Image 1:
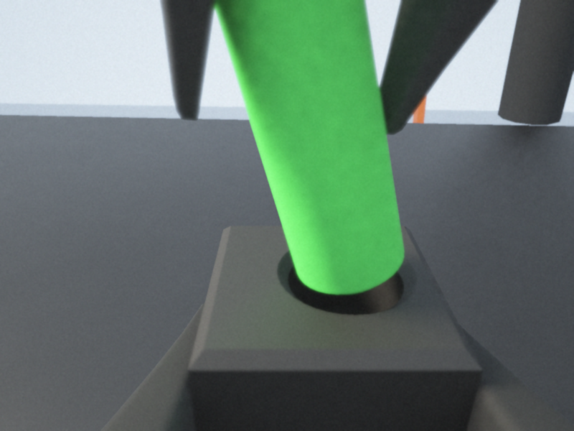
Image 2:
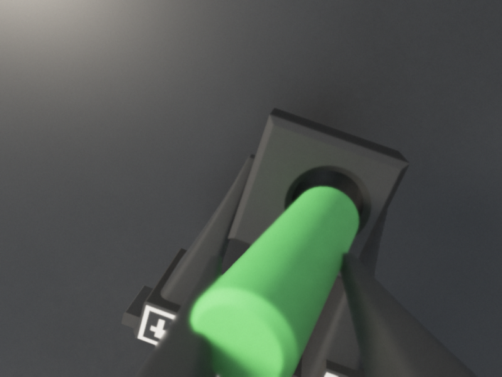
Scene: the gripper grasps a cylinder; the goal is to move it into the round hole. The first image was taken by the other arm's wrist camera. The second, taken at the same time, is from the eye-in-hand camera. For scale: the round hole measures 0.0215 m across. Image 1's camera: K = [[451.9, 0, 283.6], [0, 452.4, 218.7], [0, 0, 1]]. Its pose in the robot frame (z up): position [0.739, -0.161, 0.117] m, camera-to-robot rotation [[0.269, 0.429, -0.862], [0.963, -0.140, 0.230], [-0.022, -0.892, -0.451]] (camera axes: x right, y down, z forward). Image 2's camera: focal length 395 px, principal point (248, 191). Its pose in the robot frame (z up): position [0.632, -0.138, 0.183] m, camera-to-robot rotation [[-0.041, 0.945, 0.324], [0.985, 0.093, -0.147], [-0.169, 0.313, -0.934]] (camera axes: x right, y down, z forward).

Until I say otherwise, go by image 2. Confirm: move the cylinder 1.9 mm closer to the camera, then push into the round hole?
No. Swing the cylinder's rear end 15.0° right and 3.1° farther from the camera, pivoting on its tip. Then make that move, and guide it straight in.
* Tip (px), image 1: (350, 265)
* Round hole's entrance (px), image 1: (345, 270)
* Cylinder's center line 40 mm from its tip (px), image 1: (296, 33)
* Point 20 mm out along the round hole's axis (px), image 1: (353, 169)
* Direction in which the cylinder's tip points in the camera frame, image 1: [0.25, 0.83, 0.50]
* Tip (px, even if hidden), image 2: (326, 216)
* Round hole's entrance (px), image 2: (327, 206)
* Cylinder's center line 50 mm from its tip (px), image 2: (263, 308)
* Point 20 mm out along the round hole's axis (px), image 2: (329, 235)
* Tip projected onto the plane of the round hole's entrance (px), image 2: (326, 212)
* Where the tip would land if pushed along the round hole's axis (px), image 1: (349, 276)
